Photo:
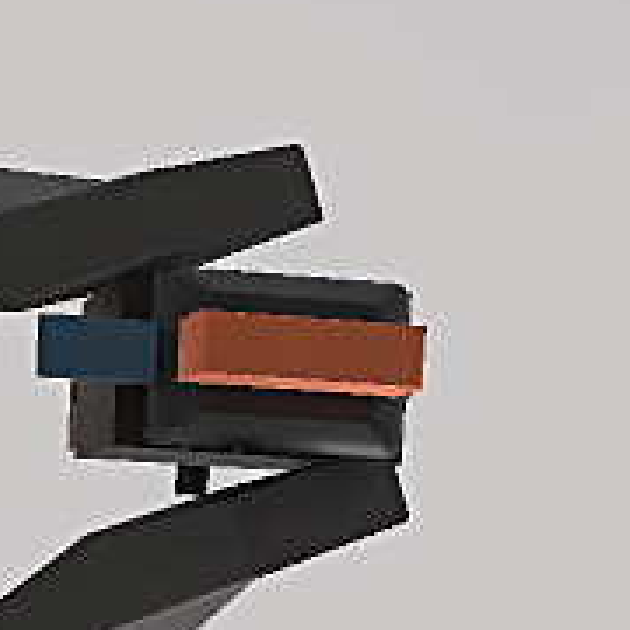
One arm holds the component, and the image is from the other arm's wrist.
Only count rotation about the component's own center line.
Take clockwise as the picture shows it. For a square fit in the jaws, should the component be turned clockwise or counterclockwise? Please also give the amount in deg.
counterclockwise, 20°

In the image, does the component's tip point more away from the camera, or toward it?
toward

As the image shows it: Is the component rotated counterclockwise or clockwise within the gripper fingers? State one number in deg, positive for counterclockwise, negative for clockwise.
-20
